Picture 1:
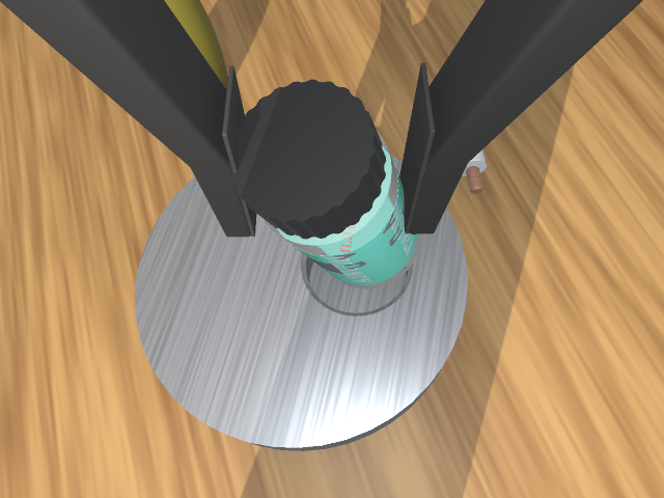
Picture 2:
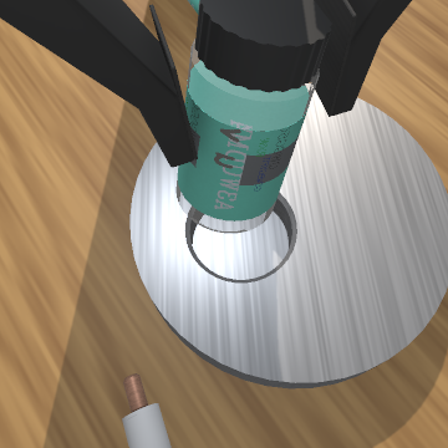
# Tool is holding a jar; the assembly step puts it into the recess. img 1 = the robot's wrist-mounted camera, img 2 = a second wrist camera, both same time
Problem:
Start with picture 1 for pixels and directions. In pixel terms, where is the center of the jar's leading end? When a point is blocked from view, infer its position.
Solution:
(370,240)

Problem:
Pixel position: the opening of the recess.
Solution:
(356,262)

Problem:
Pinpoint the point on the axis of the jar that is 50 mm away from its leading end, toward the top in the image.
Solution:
(324,181)

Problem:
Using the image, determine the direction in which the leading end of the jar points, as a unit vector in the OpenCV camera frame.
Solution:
[0.28, 0.26, 0.92]

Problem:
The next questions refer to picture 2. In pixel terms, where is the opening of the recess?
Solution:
(241,227)

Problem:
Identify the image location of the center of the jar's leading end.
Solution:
(225,195)

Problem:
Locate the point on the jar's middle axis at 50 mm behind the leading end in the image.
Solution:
(253,70)

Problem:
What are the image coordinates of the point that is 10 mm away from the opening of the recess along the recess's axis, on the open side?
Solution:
(241,216)

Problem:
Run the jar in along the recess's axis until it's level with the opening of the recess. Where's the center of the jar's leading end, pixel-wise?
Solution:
(226,224)

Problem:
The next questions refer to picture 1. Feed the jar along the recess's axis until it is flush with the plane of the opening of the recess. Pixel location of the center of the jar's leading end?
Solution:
(370,268)

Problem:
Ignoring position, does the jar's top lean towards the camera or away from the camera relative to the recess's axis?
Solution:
towards

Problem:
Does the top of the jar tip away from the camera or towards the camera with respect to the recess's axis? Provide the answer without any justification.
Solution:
towards

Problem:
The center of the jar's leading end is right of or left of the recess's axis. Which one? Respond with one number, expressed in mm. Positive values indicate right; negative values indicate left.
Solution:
+4.8

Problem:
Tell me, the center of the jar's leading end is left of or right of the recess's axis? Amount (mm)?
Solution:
right, 4.8 mm

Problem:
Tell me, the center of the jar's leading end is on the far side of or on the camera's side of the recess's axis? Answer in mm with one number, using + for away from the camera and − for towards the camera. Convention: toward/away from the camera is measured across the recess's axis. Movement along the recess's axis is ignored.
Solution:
-2.9

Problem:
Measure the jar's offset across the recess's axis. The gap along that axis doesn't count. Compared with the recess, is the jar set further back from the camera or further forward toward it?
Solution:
Further forward

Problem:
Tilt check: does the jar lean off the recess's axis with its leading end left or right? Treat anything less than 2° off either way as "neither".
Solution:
right

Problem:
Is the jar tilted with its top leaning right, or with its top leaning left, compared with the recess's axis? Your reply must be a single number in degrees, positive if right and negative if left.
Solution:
-12
